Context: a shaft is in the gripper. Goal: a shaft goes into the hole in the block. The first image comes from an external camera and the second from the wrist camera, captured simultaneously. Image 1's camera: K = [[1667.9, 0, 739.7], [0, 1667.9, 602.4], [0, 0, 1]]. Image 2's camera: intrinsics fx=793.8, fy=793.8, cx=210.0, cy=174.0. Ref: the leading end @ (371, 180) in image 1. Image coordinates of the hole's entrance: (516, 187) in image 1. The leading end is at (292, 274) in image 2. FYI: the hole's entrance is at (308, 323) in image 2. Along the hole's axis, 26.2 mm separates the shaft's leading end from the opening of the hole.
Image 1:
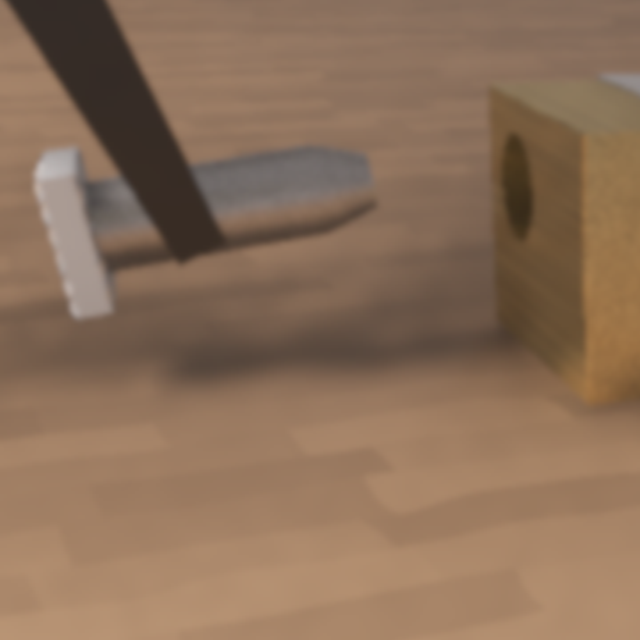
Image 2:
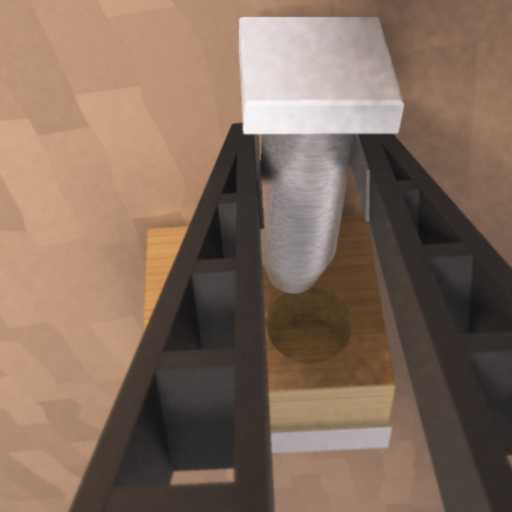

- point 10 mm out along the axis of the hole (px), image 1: (461, 190)
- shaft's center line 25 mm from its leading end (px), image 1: (220, 206)
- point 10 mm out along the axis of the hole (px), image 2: (308, 300)
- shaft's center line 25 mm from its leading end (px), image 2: (302, 180)
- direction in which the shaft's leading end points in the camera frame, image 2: [0.00, 0.72, 0.69]
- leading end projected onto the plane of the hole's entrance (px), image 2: (295, 337)
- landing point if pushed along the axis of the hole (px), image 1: (521, 172)
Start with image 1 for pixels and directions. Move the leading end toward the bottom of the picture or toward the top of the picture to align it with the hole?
down
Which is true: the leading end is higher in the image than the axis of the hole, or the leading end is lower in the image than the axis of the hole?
higher
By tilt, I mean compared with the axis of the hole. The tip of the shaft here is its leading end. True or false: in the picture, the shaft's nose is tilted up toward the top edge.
True
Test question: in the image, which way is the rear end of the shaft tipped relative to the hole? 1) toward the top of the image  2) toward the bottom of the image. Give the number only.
2
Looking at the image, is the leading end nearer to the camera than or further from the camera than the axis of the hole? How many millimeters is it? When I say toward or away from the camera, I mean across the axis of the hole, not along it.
nearer, 3.8 mm
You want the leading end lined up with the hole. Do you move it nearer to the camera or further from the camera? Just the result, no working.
further
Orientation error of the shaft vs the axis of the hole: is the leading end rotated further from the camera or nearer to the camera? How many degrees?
nearer, 8 deg
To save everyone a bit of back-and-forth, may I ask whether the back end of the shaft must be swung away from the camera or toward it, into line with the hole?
Toward
